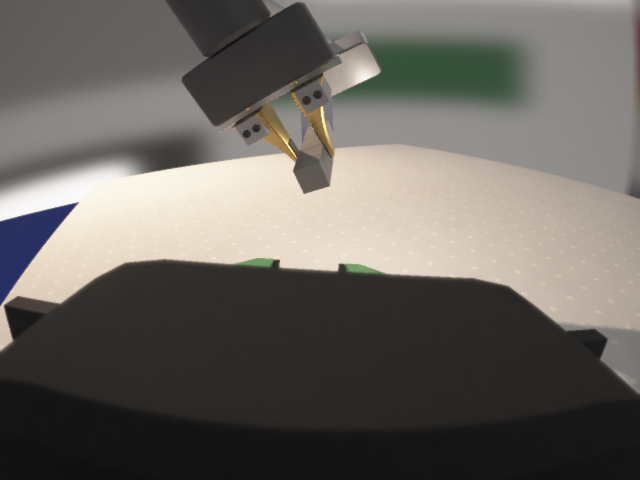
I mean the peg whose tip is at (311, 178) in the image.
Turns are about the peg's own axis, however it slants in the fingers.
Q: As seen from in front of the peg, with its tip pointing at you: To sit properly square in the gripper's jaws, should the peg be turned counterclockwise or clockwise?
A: Counterclockwise
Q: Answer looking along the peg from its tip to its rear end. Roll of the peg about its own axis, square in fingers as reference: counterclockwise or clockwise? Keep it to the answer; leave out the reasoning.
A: Clockwise
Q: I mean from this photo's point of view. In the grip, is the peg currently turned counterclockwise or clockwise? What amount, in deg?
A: Clockwise, 7.7°
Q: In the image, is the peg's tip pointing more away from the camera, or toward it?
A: Toward
